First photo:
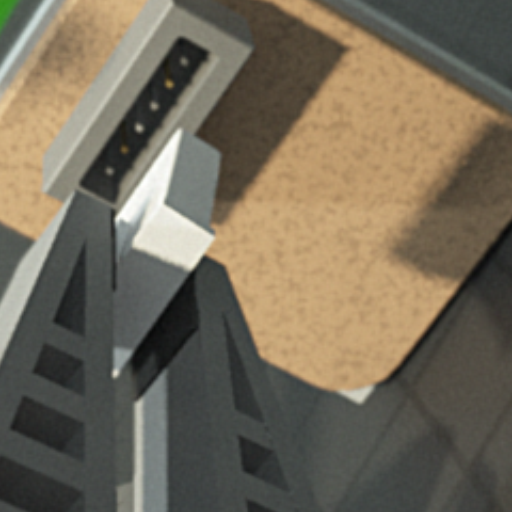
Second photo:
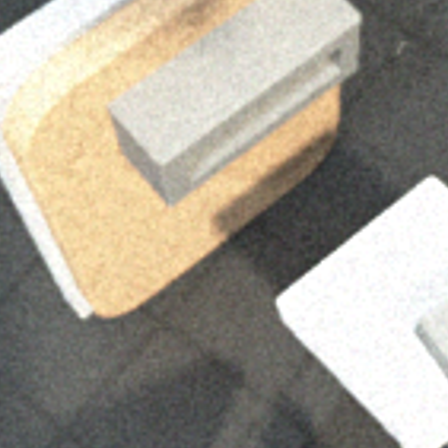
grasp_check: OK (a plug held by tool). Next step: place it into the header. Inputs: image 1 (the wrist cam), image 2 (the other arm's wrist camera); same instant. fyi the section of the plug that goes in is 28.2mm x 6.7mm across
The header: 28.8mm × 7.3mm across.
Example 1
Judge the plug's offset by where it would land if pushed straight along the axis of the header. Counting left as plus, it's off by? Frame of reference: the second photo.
3 mm
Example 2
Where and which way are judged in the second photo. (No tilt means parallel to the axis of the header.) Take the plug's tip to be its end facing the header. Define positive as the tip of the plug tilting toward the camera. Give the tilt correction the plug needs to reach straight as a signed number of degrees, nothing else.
10.4
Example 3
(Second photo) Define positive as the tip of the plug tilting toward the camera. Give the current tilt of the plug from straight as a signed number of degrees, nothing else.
-10.4
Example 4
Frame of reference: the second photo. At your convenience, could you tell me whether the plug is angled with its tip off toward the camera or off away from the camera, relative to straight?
Away
